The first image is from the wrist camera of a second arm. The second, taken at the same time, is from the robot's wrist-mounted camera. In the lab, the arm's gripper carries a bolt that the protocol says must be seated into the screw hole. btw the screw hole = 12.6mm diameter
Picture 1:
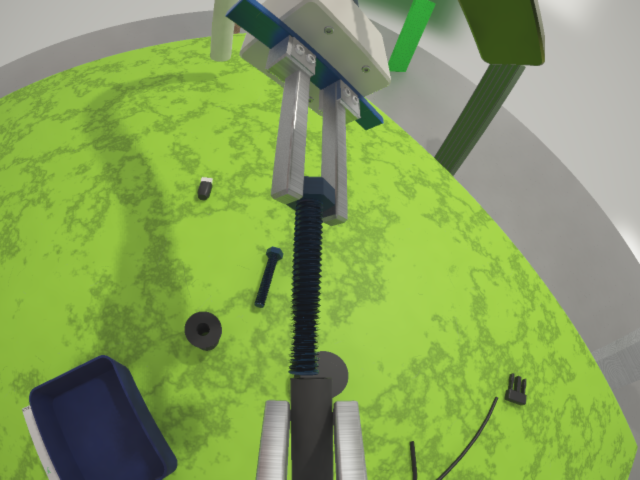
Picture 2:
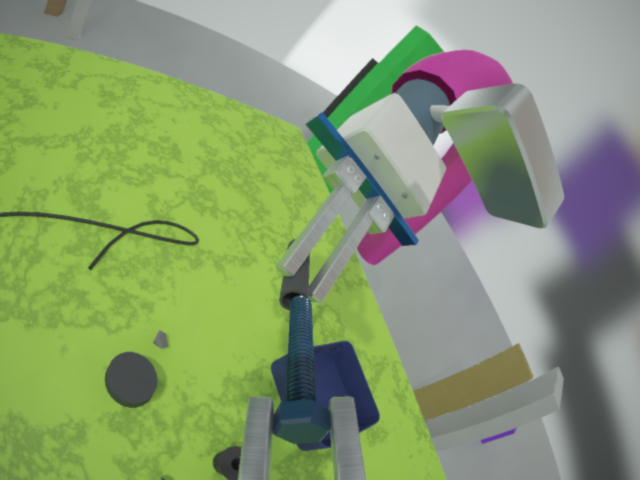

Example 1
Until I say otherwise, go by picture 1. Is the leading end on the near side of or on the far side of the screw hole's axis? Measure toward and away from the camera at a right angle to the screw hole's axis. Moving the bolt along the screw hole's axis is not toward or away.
near side

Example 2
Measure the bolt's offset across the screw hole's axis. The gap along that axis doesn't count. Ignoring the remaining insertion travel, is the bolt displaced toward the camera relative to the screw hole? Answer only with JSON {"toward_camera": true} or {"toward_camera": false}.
{"toward_camera": true}

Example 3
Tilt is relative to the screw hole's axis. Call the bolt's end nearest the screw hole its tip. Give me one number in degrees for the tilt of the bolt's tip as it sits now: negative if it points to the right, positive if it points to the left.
+1.9°

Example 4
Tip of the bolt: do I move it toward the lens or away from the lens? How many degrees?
Toward the lens, 4.7°

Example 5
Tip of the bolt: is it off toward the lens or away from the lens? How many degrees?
Away from the lens, 4.7°
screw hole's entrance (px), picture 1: [311, 378]
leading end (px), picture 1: [303, 373]
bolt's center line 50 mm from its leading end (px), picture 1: [307, 245]
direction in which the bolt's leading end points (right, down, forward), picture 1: [-0.02, 0.95, -0.32]
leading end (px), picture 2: [301, 303]
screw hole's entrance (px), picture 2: [293, 300]
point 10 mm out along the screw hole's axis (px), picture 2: [292, 313]
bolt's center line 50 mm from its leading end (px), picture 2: [300, 376]
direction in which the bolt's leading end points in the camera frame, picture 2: [-0.05, -0.43, 0.90]
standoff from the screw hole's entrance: 2 mm
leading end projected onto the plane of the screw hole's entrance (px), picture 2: [301, 301]
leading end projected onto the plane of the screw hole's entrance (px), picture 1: [303, 378]
